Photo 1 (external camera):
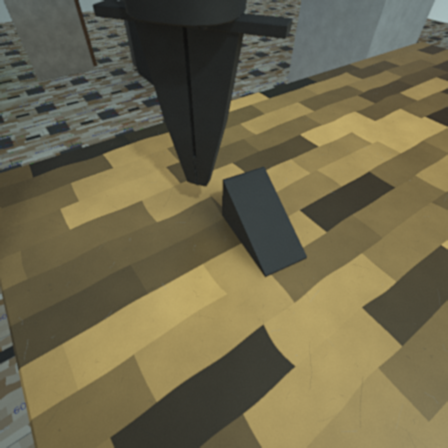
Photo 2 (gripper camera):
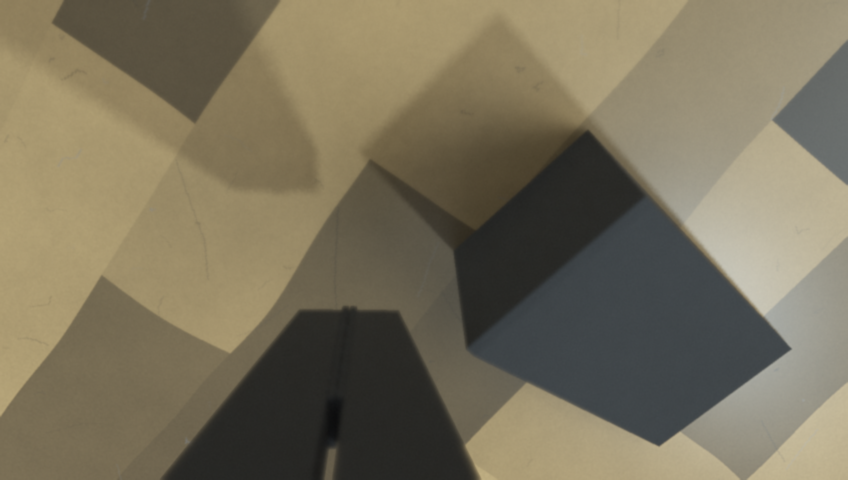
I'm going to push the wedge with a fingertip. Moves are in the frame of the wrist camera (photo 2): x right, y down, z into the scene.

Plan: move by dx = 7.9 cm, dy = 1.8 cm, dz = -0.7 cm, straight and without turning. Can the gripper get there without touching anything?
No.
